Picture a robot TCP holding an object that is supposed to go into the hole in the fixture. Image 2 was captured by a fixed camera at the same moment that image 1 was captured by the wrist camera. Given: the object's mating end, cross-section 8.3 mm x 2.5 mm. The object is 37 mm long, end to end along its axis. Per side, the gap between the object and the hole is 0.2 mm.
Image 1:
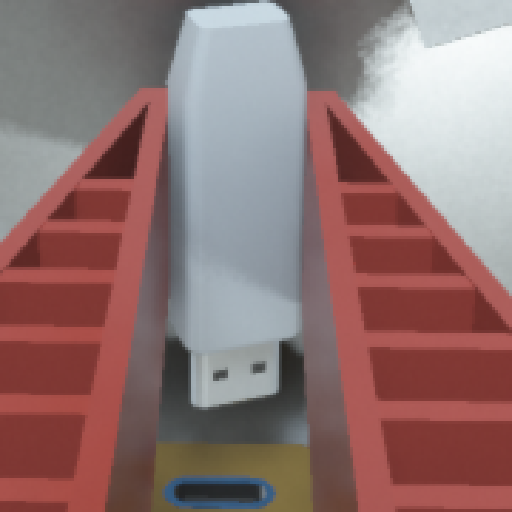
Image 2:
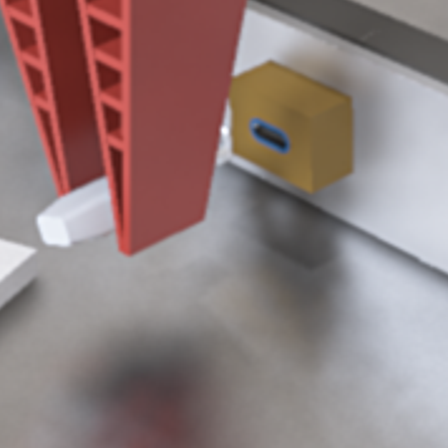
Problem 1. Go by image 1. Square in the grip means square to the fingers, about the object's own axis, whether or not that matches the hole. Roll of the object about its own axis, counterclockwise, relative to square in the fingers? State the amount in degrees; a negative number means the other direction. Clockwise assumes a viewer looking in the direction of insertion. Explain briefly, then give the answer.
Across its tip, its midline runs from [191, 403] to [276, 387]
Square in the fingers, that would run from [189, 394] to [279, 396]
So it's rolled about 20° counterclockwise
Answer: 20
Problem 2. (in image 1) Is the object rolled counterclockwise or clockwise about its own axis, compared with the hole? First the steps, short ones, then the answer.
Across its tip, its midline runs from [191, 403] to [276, 387]
Matched to the hole, that would run from [189, 394] to [279, 396]
So it's rolled about 20° counterclockwise
Answer: counterclockwise
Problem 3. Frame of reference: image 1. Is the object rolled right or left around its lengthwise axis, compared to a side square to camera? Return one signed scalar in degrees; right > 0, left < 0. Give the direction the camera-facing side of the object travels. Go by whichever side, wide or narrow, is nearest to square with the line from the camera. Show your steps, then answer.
Across its tip, its midline runs from [191, 403] to [276, 387]
Square to the camera, that would run from [189, 394] to [279, 395]
So it's rolled about 20° right
Answer: 20
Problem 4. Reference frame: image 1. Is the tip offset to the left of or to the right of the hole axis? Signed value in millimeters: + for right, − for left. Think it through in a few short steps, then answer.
Tip at [234, 395], hole at [219, 492]
Gap along the axis ≈ 11.1 mm
Pushed straight in, it lands at [233, 496]
Its miss has a component of 13.8 px right
Scale that way ≈ 10.69 px/mm
Offset = 13.8 / 10.69 = 1.3 mm
Answer: 1.3
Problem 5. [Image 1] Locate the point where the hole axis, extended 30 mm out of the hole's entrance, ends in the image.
[221, 205]
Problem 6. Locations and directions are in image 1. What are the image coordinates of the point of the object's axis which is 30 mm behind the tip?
[237, 90]
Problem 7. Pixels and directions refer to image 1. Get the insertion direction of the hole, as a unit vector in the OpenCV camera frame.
[-0.01, 0.94, 0.35]
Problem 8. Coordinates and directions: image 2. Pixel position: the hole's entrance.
[269, 135]
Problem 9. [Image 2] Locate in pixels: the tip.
[218, 152]
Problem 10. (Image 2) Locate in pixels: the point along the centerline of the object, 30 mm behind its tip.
[84, 215]
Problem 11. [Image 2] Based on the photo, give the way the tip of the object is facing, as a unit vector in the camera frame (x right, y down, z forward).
[0.73, -0.37, 0.57]
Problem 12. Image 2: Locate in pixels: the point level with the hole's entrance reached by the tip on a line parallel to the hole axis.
[264, 130]
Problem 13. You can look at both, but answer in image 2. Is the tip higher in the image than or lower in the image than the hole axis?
higher
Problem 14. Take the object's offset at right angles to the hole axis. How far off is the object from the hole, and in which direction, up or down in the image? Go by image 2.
1.2 mm up
